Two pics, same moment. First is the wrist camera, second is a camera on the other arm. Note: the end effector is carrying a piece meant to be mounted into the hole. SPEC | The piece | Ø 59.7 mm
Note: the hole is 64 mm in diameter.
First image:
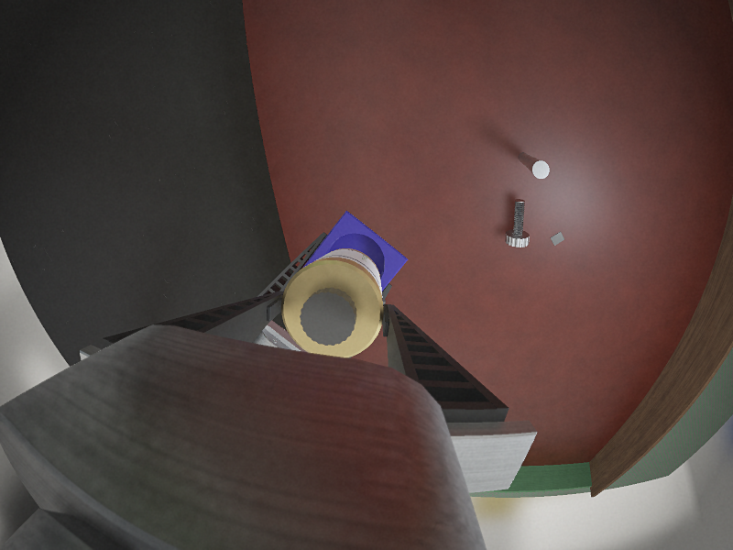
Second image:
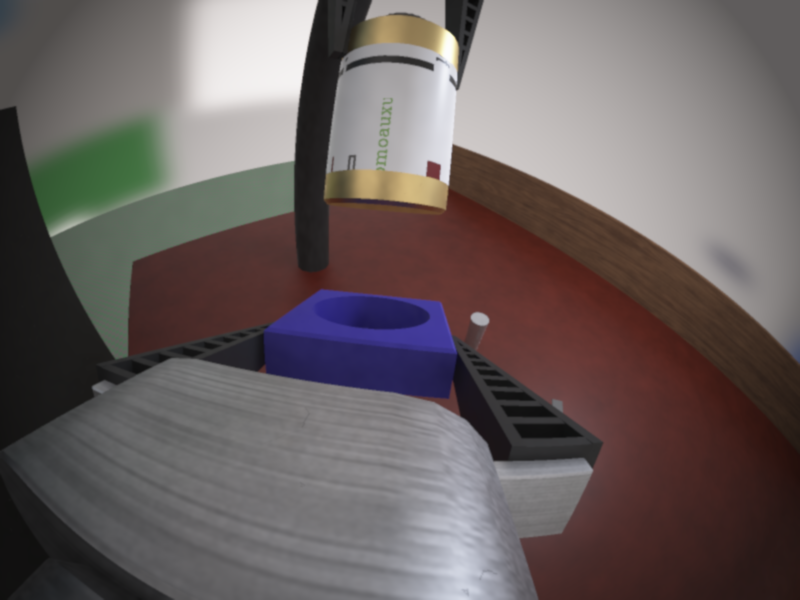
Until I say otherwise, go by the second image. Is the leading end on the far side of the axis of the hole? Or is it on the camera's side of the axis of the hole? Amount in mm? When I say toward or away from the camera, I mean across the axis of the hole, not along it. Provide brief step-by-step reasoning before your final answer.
Leading end at (384, 208), hole at (371, 309)
Gap along the axis ≈ 54.3 mm
Pushed straight in, it lands at (375, 315)
Its miss has a component of 4.9 px towards the camera
Scale that way ≈ 0.52 px/mm
Offset = 4.9 / 0.52 = 9.4 mm
Answer: camera's side, 9.4 mm
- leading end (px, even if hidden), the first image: (346, 282)
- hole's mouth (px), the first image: (354, 263)
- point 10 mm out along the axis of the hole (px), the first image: (353, 265)
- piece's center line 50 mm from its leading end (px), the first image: (339, 295)
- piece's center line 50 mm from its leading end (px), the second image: (394, 112)
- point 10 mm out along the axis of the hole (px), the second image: (372, 292)
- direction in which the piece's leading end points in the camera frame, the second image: [-0.09, 0.97, 0.23]
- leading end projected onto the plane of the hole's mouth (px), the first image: (351, 272)
